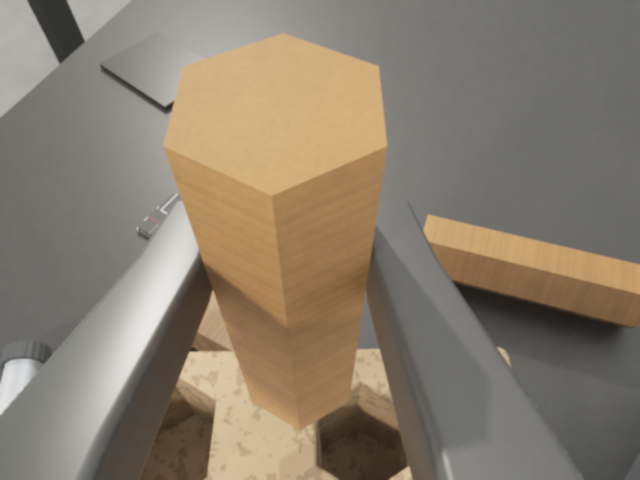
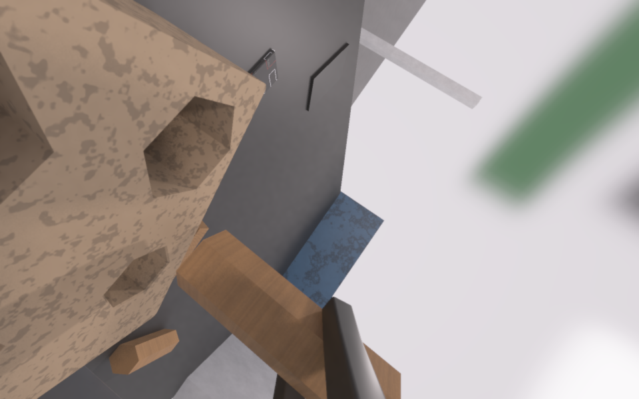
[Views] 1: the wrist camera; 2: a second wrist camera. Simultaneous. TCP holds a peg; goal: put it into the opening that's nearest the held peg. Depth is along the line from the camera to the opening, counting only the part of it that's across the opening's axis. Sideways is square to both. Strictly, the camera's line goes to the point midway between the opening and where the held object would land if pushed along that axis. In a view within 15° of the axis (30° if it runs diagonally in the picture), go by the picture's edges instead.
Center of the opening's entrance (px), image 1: (362, 435)
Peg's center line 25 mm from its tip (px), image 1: (297, 338)
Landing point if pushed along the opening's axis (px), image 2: (176, 237)
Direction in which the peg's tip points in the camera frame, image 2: [-0.79, -0.60, 0.14]
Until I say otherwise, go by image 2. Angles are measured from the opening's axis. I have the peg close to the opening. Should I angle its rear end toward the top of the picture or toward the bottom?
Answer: Top
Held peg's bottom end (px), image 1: (301, 374)
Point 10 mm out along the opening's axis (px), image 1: (363, 425)
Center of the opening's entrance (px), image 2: (140, 276)
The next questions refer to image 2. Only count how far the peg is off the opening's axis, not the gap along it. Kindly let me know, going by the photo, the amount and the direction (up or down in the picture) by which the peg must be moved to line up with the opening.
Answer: Down, 21.7 mm
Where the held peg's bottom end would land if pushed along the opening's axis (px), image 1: (304, 393)
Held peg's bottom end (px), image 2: (202, 256)
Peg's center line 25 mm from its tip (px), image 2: (243, 291)
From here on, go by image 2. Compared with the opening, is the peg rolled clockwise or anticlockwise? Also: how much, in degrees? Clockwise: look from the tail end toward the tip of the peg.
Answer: 0.1 degrees anticlockwise
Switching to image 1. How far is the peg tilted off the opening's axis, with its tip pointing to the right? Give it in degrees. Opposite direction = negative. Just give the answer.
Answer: -2.1
